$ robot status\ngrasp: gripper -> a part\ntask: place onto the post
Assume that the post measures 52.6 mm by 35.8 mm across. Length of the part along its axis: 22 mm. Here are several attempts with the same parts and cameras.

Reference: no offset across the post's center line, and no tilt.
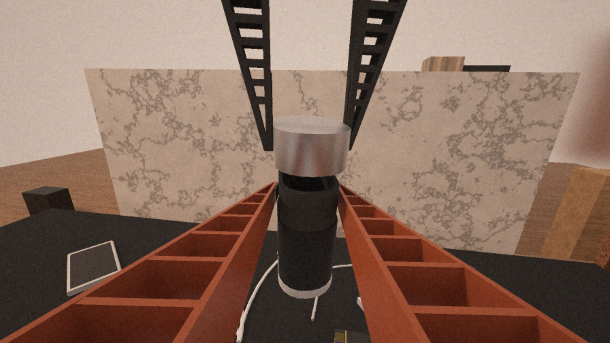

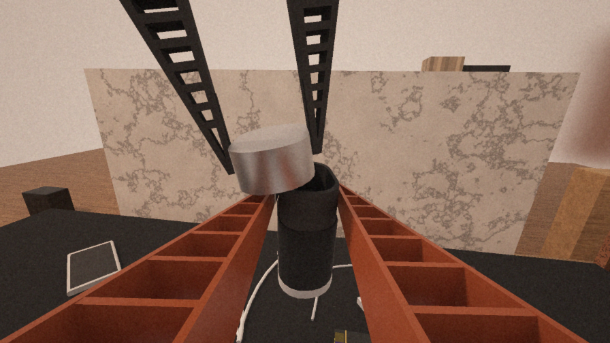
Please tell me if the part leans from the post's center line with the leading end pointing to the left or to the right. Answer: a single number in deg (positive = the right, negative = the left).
11
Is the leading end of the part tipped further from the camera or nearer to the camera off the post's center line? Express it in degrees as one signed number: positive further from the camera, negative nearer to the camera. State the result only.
0
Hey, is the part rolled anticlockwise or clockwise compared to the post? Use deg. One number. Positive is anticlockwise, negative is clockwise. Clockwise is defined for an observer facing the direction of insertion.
-4
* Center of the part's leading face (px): [278, 170]

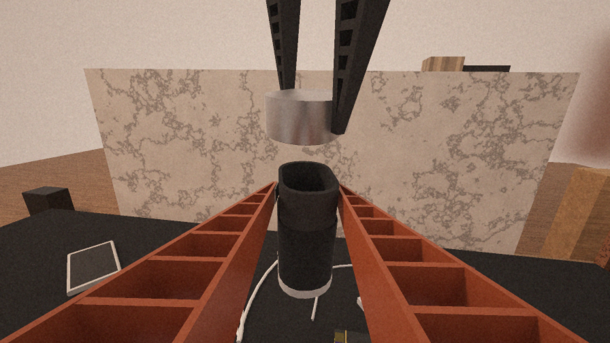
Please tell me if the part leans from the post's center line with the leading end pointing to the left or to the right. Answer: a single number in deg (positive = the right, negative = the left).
0
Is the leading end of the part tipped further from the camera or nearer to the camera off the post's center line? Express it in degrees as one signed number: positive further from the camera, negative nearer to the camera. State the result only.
4
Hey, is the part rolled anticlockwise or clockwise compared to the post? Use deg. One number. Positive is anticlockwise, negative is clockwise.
-36
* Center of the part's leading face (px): [309, 130]

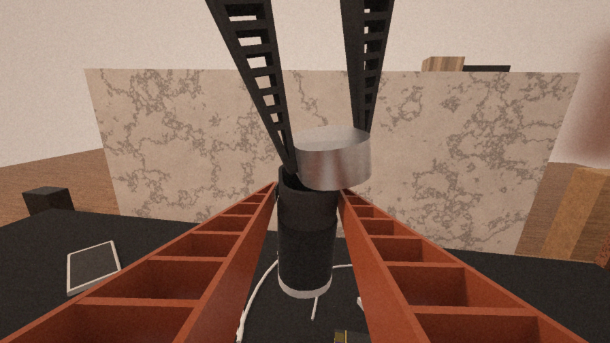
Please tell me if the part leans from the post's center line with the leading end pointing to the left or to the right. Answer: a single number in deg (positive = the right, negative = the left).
11
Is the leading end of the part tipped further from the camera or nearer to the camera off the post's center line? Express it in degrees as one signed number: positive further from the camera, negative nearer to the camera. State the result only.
1
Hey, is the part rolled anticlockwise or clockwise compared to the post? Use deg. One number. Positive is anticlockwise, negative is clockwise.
6
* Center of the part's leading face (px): [329, 169]

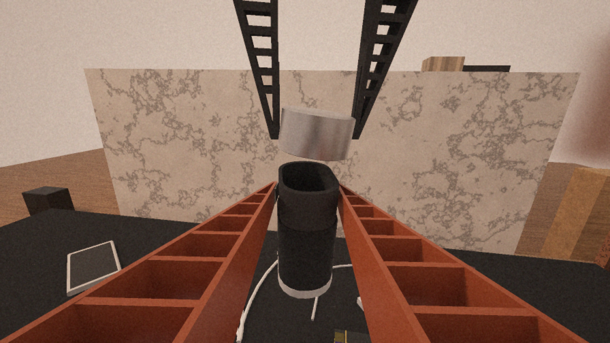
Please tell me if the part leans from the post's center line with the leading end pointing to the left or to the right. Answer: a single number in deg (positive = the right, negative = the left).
-7
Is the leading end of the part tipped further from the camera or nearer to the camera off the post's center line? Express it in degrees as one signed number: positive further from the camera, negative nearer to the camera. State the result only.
-3
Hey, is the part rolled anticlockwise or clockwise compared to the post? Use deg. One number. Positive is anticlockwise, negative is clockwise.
-11
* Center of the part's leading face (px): [312, 146]

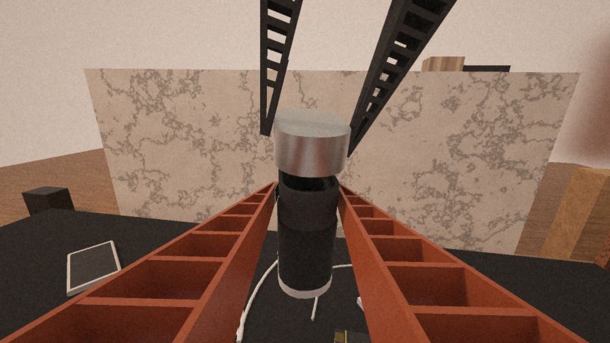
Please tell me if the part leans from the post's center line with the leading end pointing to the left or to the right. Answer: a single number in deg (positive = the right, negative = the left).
-1
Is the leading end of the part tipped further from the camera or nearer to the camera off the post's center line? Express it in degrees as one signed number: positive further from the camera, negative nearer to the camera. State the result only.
6
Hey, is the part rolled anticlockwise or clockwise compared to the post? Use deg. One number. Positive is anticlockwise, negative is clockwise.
0
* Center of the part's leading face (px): [307, 154]

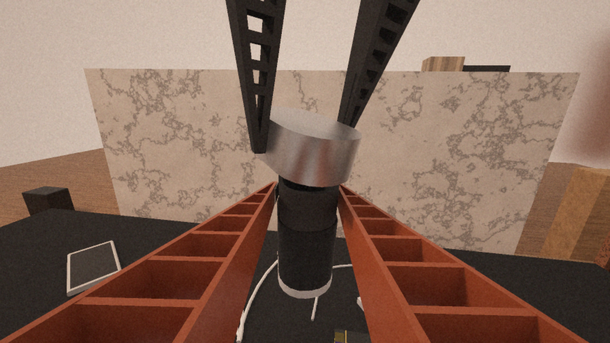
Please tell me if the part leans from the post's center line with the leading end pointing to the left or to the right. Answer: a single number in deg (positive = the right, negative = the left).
-8
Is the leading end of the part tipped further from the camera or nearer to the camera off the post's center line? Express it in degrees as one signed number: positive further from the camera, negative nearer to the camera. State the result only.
3
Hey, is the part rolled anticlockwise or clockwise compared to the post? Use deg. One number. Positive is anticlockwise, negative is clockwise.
29
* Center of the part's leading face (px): [299, 159]

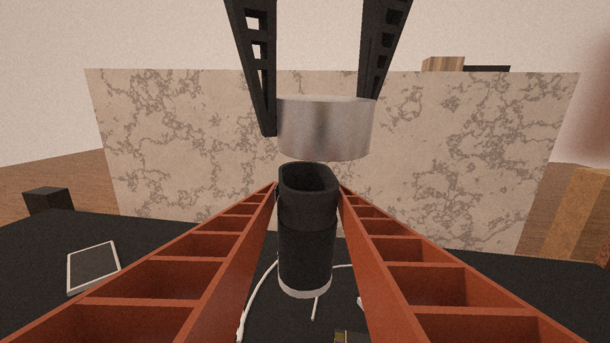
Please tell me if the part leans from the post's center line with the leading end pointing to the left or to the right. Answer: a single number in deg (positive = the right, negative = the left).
1
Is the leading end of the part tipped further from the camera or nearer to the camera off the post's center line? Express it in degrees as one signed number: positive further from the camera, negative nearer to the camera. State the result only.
-1
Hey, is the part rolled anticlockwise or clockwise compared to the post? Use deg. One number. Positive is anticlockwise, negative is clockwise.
1
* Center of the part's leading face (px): [318, 143]
